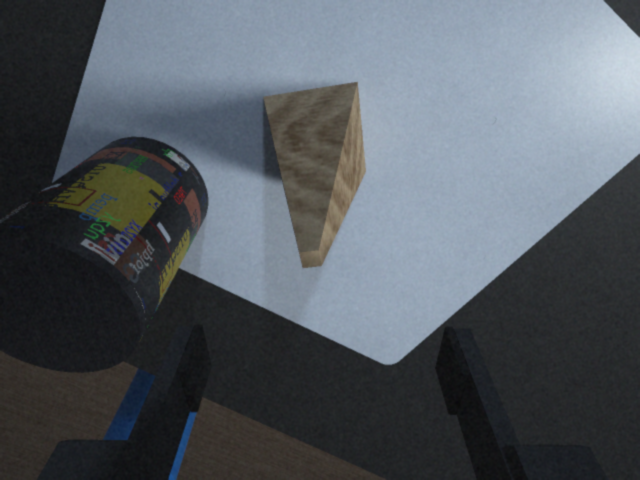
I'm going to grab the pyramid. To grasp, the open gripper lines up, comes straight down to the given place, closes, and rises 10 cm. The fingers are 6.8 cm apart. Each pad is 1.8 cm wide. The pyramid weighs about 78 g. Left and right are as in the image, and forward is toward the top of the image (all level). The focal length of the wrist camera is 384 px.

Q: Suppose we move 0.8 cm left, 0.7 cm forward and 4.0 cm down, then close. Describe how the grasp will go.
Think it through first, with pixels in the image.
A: Open fingertips: [211, 250] and [394, 251]
Their height above the table: 10.5 cm
Way in: clear.
The fingers overlap it by 1.9 cm from their tips.
Width at the pads: 1.3 cm
Once gripped, the pads press on it about 15° from head-on.
Weight: about 78 g
Center of mass: [316, 157], 0.4 cm horizontally from the middle of where it's gripped
The pads can hold that.
Answer: It's held firmly, and lifts cleanly.

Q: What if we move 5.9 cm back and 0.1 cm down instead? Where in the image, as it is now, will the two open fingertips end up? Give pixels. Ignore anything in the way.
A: [232, 450] and [412, 452]

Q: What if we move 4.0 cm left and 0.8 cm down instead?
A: [86, 324] and [304, 326]

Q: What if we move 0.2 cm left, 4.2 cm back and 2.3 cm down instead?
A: [235, 374] and [403, 375]

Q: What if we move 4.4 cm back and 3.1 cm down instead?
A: [243, 359] and [403, 361]

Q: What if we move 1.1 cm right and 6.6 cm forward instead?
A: [211, 120] and [551, 121]

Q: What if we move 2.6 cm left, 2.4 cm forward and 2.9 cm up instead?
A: [18, 373] and [364, 376]

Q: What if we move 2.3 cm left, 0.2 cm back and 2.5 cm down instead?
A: [160, 294] and [354, 296]

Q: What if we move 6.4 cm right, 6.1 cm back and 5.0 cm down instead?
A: [384, 353] and [523, 354]
